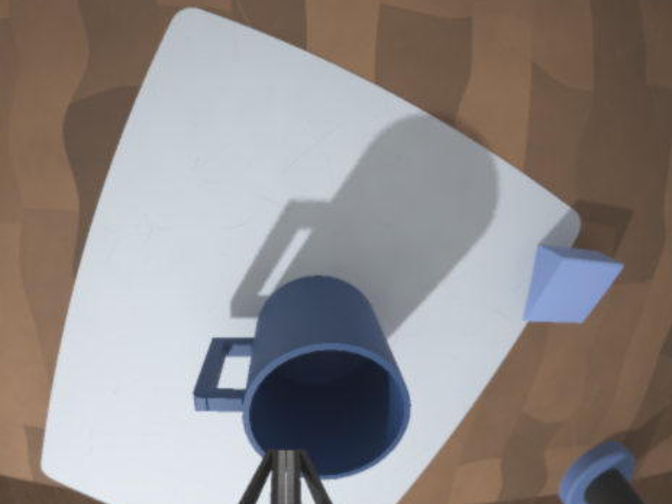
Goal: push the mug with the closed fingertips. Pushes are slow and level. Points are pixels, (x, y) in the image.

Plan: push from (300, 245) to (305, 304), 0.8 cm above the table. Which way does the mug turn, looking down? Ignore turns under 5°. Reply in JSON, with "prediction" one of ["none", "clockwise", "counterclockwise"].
{"prediction": "none"}
